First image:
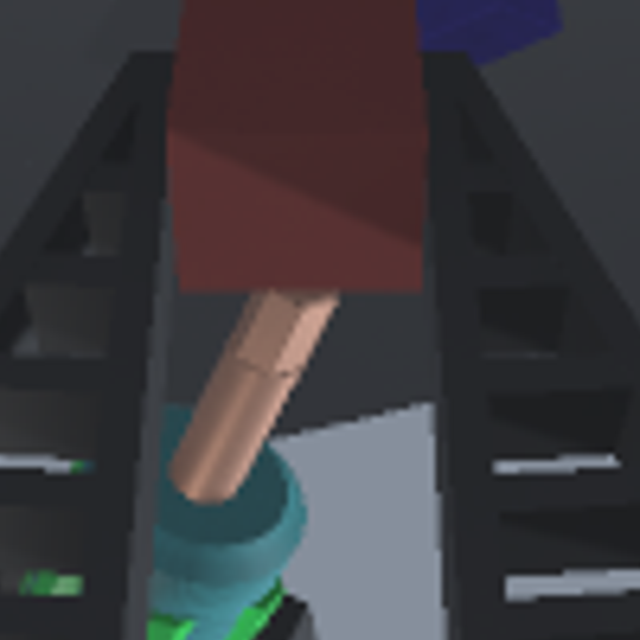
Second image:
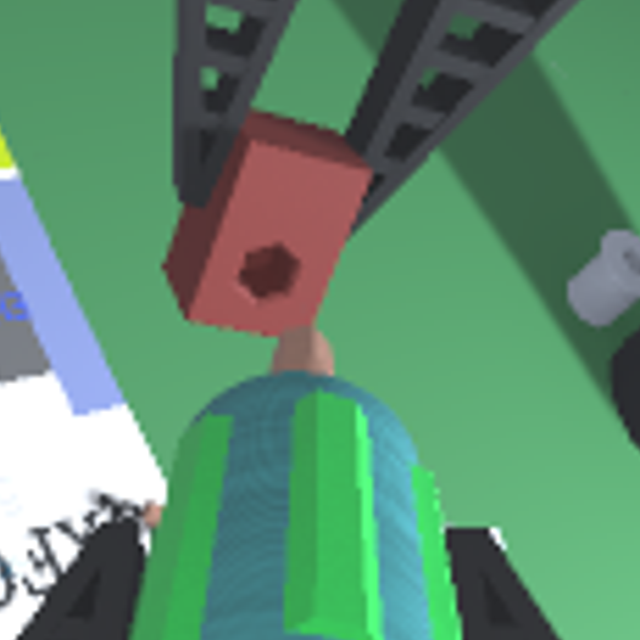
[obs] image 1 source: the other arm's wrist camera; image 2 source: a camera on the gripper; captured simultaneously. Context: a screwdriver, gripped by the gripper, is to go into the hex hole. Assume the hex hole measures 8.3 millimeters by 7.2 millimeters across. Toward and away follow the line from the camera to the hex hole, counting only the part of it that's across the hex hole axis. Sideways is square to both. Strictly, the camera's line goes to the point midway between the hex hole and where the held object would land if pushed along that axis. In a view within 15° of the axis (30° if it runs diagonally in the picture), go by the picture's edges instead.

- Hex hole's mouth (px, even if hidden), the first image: (299, 147)
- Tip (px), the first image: (302, 278)
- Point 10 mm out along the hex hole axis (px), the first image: (300, 232)
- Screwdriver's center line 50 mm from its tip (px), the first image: (156, 566)
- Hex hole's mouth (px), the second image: (267, 274)
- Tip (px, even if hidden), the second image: (302, 350)
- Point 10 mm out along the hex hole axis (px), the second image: (288, 309)
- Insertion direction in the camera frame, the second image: [-0.32, -0.35, 0.88]
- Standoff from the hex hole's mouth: 17.5 mm
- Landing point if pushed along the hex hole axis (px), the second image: (263, 284)
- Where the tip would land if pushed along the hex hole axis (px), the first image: (299, 135)
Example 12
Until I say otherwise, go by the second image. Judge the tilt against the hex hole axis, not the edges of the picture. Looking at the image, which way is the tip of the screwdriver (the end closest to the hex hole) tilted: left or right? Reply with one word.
right
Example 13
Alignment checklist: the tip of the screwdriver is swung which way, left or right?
right
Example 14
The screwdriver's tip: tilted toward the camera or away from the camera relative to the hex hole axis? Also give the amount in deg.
Away, 15.9°
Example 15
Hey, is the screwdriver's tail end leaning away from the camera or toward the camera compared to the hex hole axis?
Toward
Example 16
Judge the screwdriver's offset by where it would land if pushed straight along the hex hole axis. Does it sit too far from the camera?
Yes.
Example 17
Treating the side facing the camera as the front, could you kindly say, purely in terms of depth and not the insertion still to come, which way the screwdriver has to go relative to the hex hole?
Toward the front
